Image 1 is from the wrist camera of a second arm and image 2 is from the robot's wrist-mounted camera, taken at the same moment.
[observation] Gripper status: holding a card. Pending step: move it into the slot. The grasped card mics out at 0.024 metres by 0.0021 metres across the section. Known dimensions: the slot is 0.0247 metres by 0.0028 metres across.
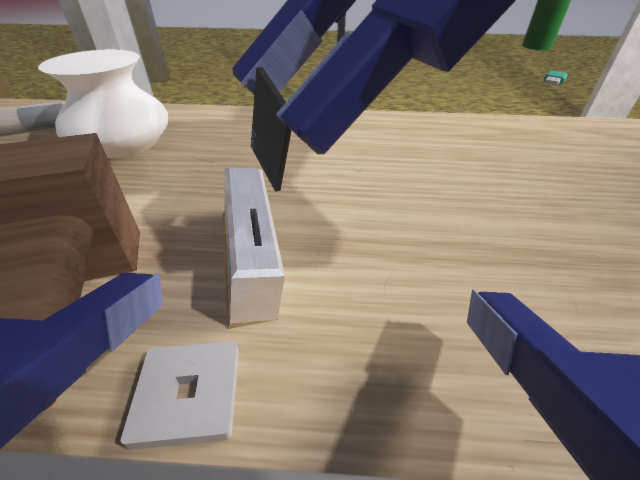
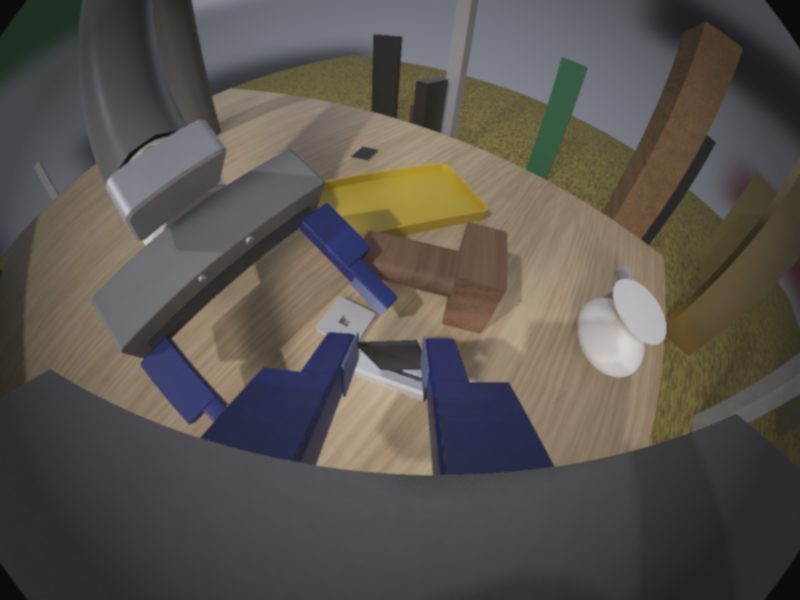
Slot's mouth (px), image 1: (255, 225)
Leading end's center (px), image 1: (265, 168)
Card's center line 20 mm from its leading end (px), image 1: (270, 123)
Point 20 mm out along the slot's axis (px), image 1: (258, 182)
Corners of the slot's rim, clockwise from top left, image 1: (249, 207), (256, 207), (262, 245), (254, 245)
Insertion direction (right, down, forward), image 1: [-0.18, 0.76, 0.62]
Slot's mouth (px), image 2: (401, 372)
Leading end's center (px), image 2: (404, 368)
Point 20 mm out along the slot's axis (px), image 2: (401, 364)
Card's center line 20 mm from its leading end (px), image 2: (393, 353)
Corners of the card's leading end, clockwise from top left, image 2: (380, 366), (429, 365), (429, 369), (380, 370)
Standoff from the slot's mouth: 25 mm
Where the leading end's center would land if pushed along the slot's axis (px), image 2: (403, 377)
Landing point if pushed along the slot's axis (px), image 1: (260, 221)

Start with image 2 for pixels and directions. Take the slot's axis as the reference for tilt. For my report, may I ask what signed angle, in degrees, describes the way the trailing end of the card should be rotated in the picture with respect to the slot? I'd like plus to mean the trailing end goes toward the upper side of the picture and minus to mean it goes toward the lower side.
-6°

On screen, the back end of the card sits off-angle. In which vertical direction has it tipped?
Up

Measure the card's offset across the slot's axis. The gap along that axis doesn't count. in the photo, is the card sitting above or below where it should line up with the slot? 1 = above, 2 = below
2

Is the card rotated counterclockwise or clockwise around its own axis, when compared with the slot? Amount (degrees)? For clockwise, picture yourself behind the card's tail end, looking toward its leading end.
17° counterclockwise

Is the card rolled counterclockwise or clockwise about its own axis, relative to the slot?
Counterclockwise

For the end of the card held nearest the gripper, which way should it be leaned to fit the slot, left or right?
right

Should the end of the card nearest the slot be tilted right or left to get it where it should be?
left
